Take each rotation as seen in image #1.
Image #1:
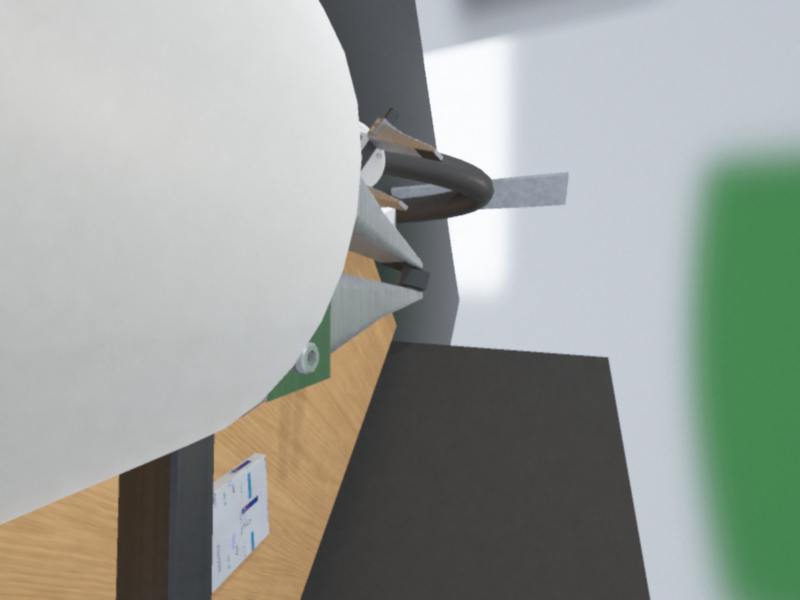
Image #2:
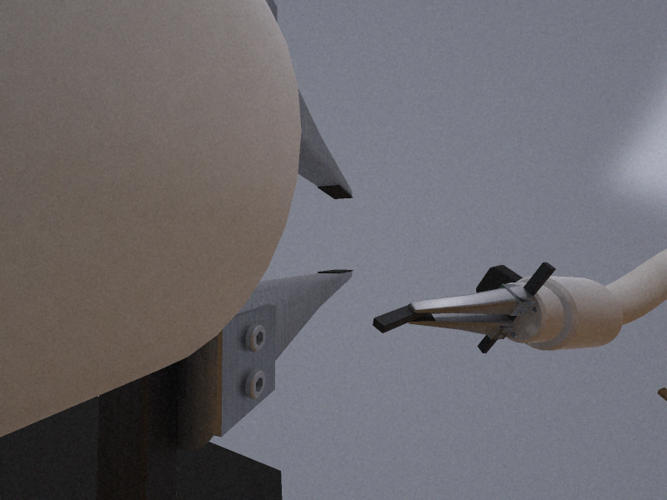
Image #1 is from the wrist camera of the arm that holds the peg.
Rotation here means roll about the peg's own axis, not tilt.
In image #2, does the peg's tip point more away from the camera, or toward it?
Toward
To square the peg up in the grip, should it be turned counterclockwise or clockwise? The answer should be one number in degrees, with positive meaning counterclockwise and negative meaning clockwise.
+13
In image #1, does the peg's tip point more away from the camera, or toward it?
Away
